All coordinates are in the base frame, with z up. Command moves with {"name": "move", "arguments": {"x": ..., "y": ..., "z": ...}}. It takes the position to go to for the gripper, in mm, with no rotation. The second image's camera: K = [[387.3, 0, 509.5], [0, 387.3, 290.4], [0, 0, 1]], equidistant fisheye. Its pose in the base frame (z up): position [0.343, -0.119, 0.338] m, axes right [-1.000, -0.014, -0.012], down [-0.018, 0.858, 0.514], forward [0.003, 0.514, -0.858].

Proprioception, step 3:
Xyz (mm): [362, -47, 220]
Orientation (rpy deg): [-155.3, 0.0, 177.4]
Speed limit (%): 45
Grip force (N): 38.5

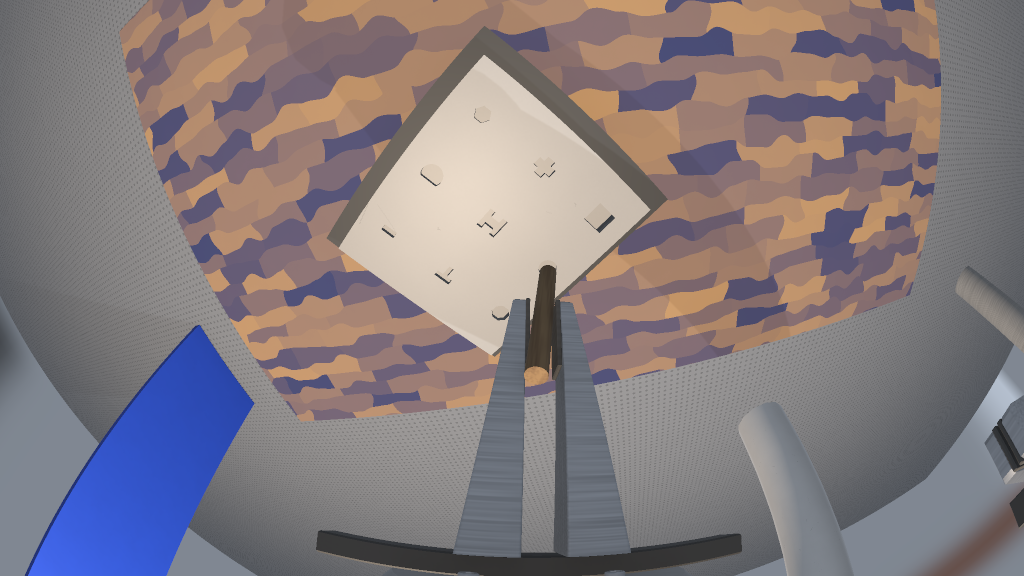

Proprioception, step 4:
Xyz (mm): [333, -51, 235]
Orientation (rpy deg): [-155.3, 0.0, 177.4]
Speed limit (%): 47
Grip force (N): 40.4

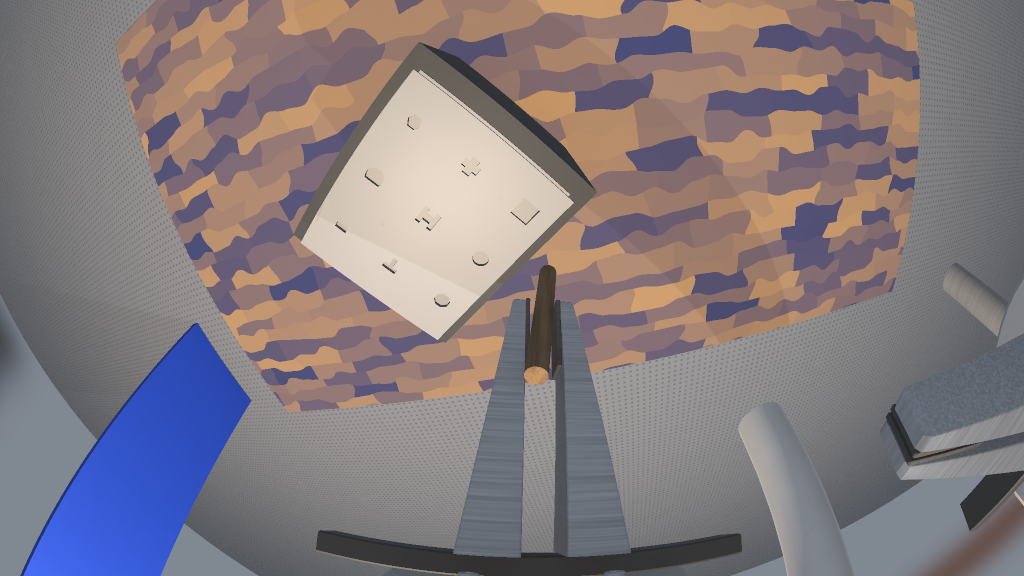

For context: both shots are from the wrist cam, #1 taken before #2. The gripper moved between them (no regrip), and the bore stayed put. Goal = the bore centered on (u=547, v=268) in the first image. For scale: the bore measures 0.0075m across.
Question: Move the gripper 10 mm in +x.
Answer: {"name": "move", "arguments": {"x": 343, "y": -51, "z": 235}}
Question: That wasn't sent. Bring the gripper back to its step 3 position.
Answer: {"name": "move", "arguments": {"x": 362, "y": -47, "z": 220}}
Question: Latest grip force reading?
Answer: 40.4 N
